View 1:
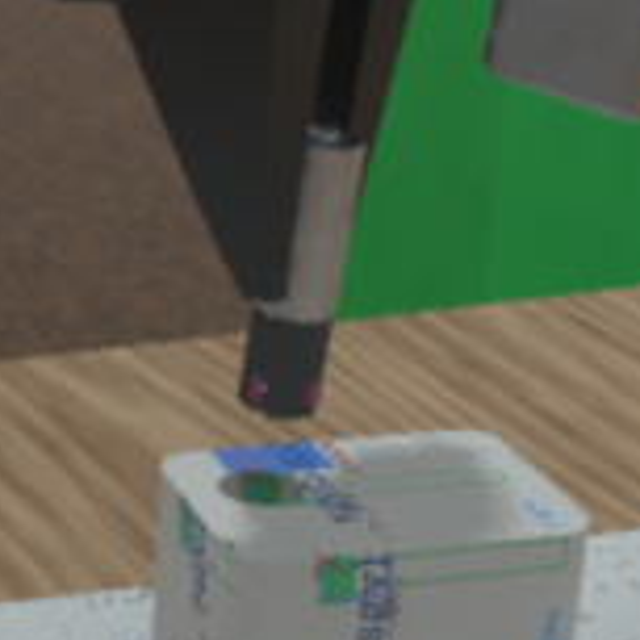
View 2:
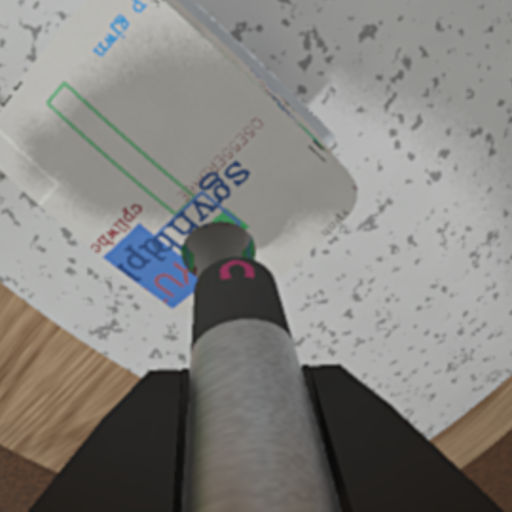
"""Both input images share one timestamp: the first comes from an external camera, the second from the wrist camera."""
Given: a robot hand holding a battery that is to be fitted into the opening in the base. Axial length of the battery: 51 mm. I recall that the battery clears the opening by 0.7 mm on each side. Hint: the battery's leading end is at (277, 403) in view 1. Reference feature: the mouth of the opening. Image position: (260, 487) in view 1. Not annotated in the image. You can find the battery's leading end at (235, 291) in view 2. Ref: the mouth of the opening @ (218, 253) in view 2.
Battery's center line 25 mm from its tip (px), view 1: (300, 272)
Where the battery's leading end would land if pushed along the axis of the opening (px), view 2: (229, 240)
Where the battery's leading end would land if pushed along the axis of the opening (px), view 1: (270, 495)
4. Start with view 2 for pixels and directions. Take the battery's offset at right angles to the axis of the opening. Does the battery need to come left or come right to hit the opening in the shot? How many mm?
Left, 2.5 mm
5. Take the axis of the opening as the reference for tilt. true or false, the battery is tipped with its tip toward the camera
false
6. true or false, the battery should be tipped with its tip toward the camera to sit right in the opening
true
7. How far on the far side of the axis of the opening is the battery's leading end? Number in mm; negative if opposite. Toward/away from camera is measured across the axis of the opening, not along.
-3.0
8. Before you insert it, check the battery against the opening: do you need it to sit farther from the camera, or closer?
Farther
